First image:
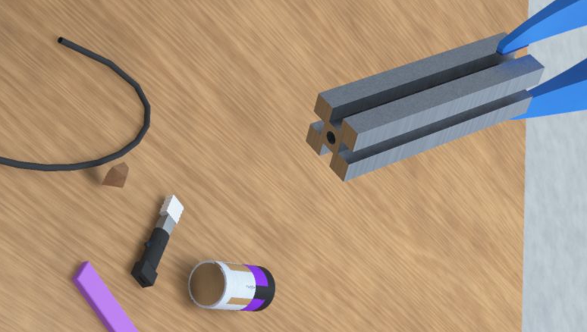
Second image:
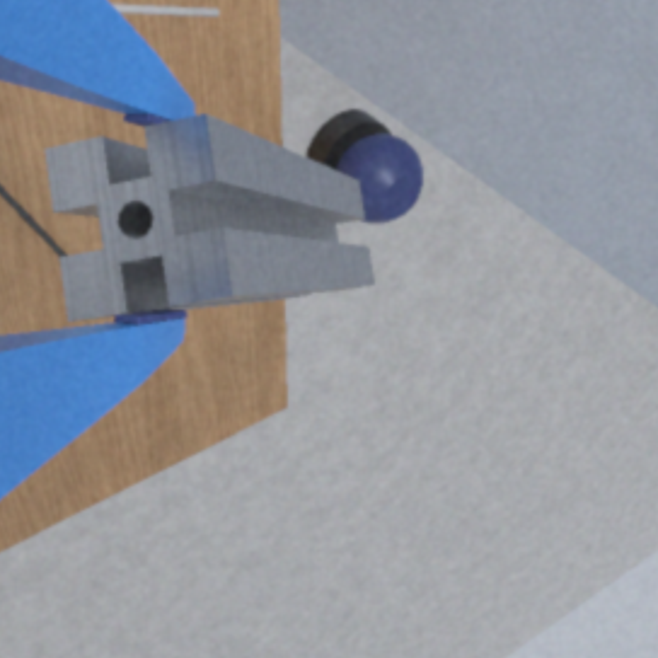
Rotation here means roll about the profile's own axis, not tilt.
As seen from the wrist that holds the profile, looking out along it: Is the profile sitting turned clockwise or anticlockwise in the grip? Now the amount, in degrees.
12° anticlockwise
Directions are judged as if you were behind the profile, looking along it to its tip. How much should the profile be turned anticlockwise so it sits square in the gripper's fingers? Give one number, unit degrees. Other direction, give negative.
-12
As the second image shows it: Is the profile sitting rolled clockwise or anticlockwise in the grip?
Anticlockwise
